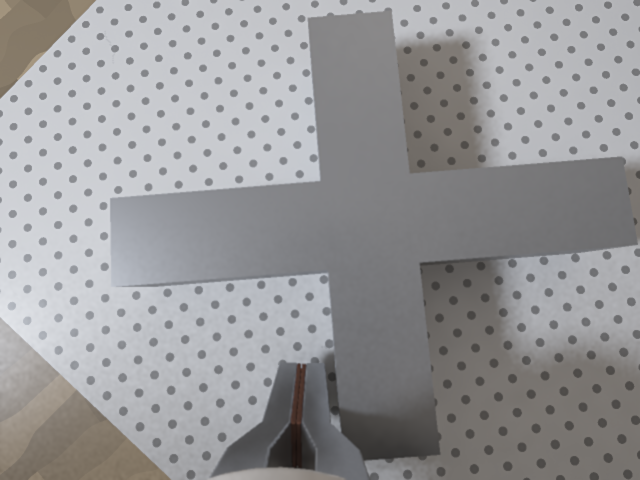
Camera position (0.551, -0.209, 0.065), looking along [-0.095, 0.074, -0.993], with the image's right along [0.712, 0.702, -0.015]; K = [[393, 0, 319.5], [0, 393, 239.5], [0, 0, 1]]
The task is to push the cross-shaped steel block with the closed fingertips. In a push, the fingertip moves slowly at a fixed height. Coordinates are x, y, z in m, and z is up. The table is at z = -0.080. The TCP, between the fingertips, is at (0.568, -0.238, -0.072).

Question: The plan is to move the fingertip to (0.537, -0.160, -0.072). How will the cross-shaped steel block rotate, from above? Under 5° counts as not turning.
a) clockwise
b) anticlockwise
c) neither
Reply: c
